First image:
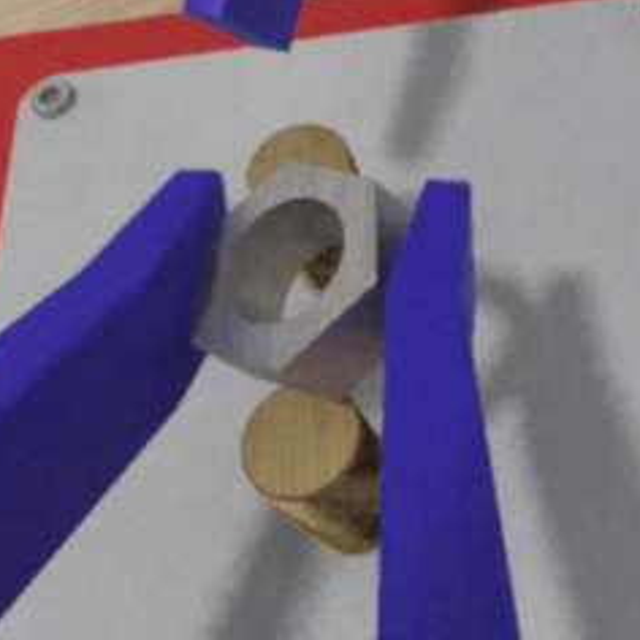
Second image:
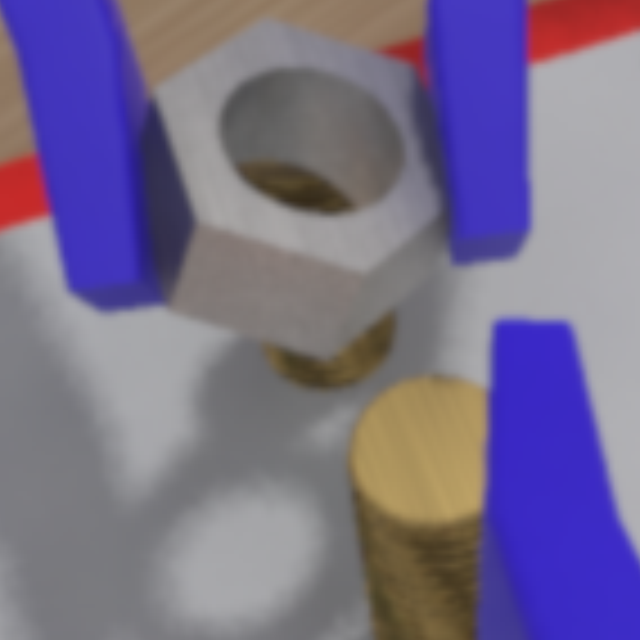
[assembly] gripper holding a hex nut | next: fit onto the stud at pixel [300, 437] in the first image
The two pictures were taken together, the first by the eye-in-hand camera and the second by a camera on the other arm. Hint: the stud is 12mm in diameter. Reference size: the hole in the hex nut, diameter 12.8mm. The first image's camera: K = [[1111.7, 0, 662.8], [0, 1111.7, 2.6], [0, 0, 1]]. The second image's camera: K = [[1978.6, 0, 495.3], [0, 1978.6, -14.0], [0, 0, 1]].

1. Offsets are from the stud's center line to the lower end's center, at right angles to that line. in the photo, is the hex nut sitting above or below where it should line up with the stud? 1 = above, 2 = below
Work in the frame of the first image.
1
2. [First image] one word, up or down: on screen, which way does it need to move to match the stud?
down
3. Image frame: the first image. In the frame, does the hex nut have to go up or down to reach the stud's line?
It has to go down in the frame.
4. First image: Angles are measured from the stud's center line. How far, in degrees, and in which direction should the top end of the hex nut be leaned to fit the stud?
18.7° to the right
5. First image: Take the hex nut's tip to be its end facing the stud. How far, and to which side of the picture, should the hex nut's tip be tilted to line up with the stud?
18.7° to the left
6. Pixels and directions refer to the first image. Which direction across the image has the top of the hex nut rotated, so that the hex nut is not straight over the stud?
Left
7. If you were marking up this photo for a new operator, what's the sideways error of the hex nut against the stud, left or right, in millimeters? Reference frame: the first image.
Right, 2.4 mm
